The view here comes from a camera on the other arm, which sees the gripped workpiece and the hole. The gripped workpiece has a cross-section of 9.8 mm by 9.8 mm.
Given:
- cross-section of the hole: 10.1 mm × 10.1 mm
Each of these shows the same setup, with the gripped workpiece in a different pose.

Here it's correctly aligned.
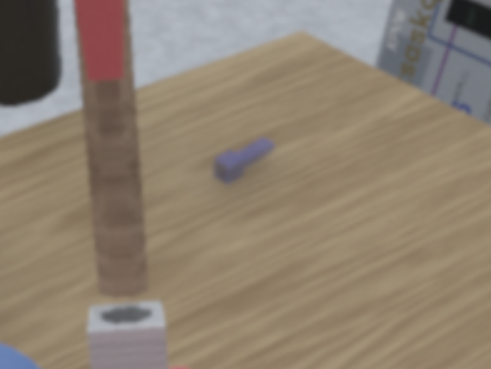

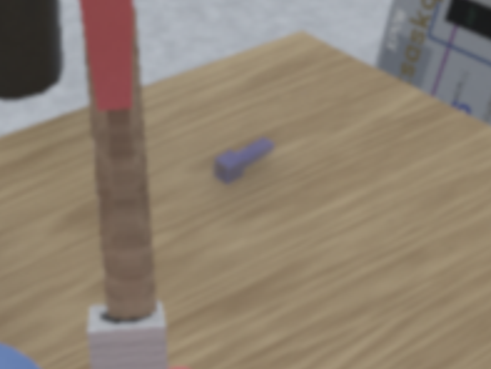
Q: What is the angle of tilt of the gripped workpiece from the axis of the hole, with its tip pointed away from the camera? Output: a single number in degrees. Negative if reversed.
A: -2
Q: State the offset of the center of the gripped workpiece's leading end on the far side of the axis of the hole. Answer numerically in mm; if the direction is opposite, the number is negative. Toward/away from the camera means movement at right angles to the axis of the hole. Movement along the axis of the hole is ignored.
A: 0.6
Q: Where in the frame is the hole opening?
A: (125, 314)
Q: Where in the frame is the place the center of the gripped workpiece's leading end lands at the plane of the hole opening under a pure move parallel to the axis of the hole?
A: (131, 312)

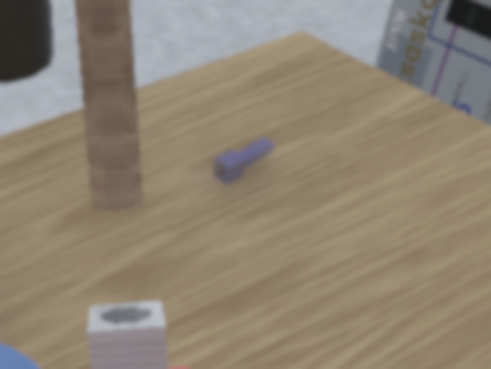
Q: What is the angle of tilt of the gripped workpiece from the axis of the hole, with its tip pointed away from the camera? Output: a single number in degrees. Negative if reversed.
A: 0
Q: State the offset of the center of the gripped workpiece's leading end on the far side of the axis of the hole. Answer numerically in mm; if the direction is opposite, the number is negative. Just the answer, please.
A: -0.1
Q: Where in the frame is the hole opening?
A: (125, 314)
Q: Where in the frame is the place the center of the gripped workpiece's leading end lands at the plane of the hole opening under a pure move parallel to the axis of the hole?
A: (126, 314)

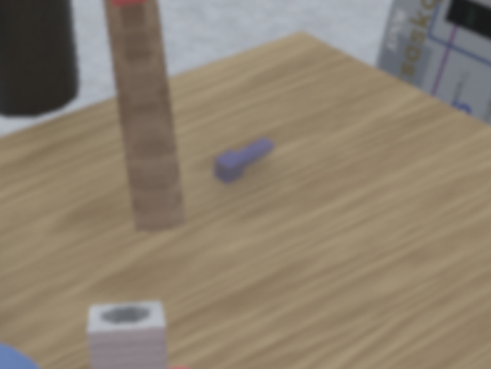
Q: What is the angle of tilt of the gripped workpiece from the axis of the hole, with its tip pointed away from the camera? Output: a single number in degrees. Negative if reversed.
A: -2
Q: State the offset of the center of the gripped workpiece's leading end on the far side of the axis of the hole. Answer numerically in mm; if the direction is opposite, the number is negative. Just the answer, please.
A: 1.0
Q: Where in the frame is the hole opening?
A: (125, 314)
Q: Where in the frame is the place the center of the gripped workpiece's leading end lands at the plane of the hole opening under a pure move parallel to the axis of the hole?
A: (165, 309)

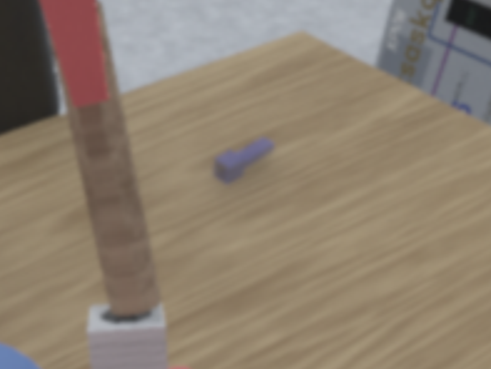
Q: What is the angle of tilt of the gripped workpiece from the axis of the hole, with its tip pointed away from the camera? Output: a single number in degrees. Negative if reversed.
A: -1
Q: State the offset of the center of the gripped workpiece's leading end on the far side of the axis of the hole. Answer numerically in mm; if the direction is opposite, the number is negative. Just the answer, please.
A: -0.4
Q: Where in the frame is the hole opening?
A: (125, 314)
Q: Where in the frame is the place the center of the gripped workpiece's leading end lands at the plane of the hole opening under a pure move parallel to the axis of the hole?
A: (136, 313)

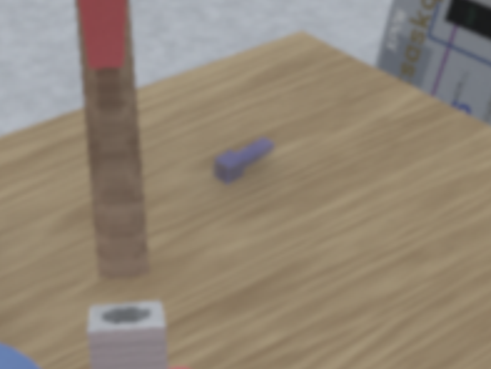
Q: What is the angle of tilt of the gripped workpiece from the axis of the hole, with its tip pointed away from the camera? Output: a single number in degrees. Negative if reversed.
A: -6
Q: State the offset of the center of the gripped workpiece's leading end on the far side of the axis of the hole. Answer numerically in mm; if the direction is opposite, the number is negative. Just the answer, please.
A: -2.4
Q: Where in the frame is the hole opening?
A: (125, 314)
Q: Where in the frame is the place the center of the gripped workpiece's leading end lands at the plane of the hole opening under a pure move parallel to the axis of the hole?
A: (127, 318)

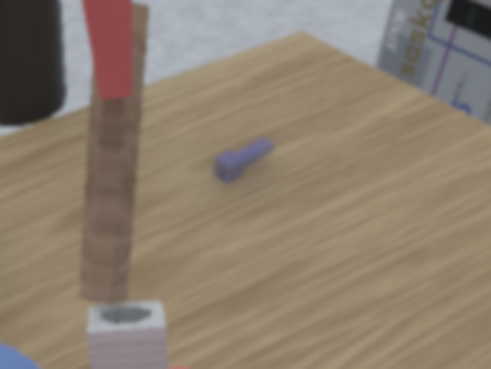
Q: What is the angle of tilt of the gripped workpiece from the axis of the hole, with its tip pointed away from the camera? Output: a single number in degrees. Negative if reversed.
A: -2
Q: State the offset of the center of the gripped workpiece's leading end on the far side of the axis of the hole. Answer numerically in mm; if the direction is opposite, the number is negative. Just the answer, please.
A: 6.1
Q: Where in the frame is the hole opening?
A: (125, 314)
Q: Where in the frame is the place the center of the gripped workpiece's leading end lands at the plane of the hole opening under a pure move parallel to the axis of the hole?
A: (104, 306)

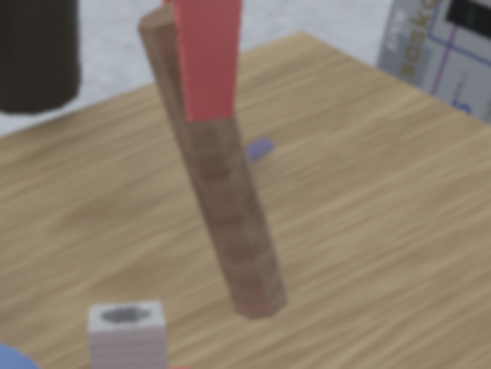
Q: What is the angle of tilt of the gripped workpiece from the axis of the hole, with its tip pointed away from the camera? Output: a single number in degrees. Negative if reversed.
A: 20
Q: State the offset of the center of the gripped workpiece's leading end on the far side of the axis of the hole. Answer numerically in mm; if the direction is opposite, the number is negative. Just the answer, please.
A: -3.3
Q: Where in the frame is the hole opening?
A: (125, 314)
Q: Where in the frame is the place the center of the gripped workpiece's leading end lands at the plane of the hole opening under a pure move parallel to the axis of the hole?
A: (262, 313)
